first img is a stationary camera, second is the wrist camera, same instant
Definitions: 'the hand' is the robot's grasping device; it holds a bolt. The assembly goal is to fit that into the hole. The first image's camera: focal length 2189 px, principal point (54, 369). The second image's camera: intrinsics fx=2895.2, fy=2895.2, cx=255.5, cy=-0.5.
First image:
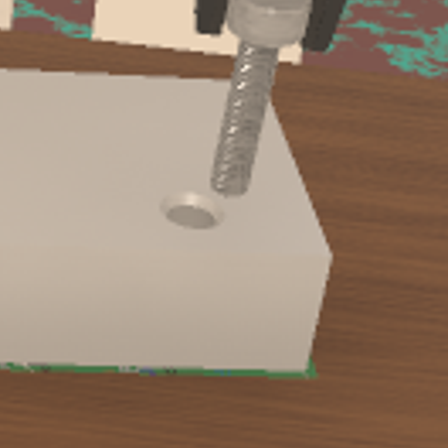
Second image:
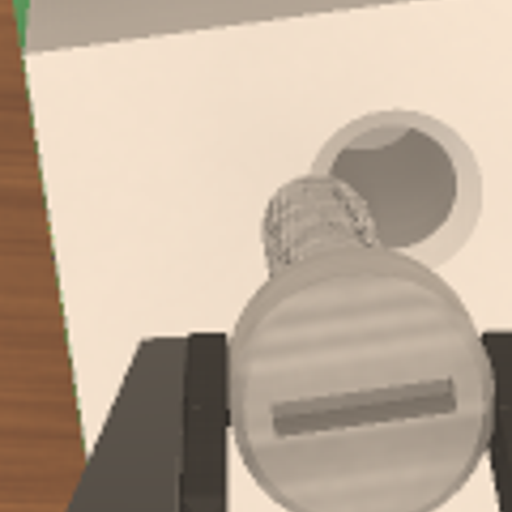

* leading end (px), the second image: (316, 226)
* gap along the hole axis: 4.9 mm
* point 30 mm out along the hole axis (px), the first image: (225, 29)
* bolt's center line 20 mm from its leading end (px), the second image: (341, 323)
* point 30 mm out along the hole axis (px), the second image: (455, 404)
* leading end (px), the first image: (228, 185)
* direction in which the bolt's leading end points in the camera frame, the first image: [-0.13, 0.74, 0.66]
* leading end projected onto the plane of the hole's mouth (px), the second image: (310, 197)
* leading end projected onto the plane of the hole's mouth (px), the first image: (223, 213)
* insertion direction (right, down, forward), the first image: [-0.12, 0.81, 0.58]
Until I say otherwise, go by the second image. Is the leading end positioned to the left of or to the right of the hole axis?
left
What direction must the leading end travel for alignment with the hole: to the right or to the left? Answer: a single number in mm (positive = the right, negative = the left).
4.6
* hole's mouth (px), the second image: (394, 195)
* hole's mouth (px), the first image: (192, 210)
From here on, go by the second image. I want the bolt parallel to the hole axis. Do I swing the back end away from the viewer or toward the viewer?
away
